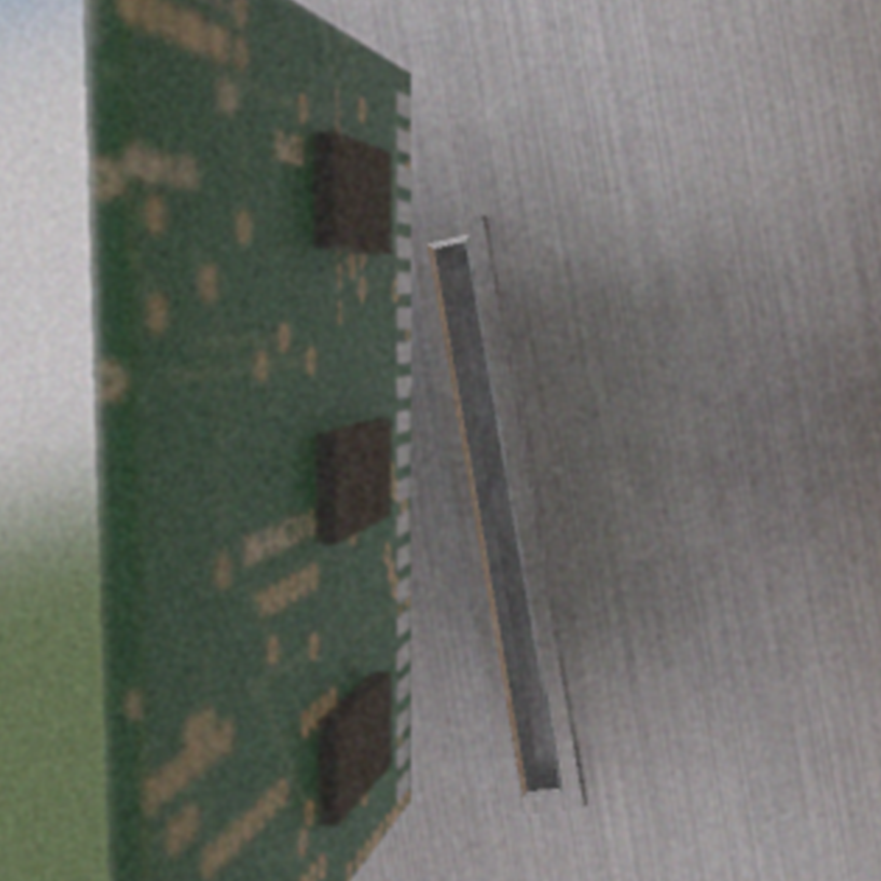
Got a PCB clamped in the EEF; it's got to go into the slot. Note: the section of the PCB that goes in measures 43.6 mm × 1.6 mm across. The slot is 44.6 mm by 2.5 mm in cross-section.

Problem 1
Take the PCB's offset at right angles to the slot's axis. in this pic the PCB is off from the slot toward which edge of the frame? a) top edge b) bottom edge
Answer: a
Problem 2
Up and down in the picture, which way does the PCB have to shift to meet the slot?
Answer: Down
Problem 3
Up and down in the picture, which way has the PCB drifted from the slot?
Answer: Up
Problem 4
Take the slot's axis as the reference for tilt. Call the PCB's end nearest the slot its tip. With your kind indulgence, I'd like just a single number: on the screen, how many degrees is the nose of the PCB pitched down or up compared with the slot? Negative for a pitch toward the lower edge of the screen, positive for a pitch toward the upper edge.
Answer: +4°
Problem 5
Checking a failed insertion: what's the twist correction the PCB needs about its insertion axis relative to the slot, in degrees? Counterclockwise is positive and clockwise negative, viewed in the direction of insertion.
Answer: 11°
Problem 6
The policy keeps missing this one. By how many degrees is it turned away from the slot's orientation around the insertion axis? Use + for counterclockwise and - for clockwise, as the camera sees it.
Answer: -11°
